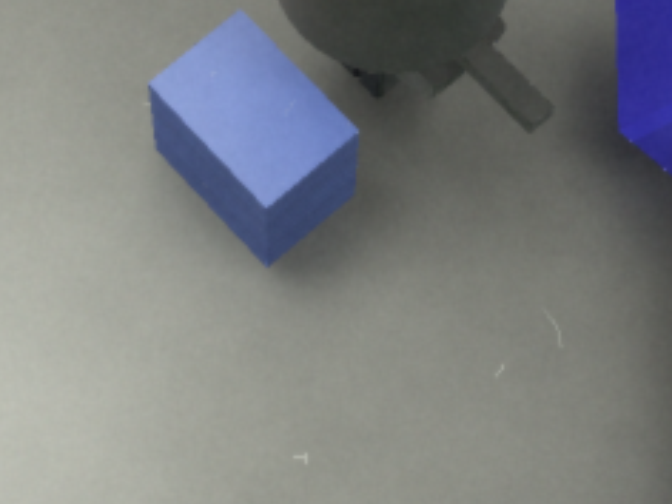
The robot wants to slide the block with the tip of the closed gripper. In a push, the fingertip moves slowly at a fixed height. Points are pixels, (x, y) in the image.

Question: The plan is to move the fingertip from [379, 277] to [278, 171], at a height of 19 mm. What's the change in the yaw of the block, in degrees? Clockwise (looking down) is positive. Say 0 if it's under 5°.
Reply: 0
